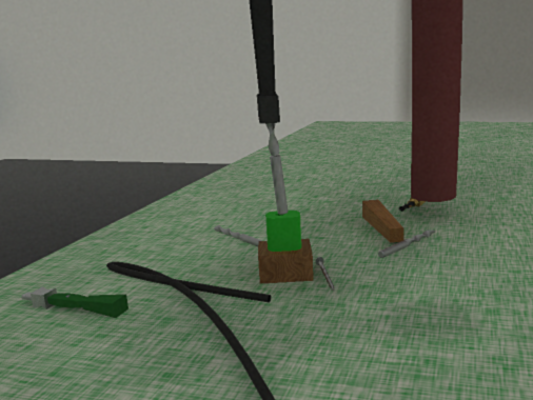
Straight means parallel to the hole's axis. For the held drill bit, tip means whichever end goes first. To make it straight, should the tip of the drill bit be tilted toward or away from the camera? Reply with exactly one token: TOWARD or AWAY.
AWAY
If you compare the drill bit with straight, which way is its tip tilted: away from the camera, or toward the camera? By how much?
Toward the camera, 5 degrees
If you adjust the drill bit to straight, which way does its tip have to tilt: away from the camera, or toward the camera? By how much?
Away from the camera, 5 degrees
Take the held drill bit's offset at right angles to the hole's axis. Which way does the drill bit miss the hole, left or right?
right
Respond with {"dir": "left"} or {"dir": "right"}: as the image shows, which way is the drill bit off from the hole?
{"dir": "right"}
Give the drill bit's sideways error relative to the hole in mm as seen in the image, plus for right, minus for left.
+2.4 mm
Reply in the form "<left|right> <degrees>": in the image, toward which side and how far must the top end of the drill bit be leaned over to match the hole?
right 5
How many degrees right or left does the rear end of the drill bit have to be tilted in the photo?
5° right.
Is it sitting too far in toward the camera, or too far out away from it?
Too far in toward the camera
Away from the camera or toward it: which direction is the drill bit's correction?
Away from the camera.
